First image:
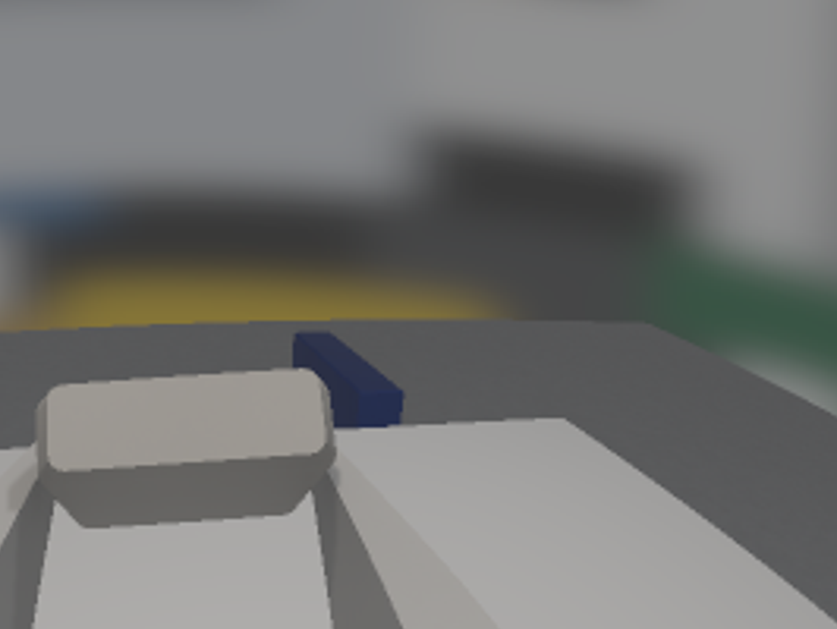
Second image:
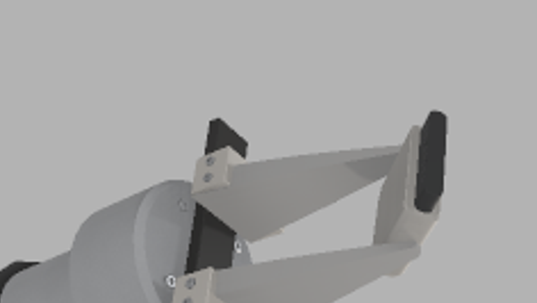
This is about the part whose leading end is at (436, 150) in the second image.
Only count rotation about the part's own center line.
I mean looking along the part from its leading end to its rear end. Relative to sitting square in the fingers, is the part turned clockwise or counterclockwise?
Clockwise
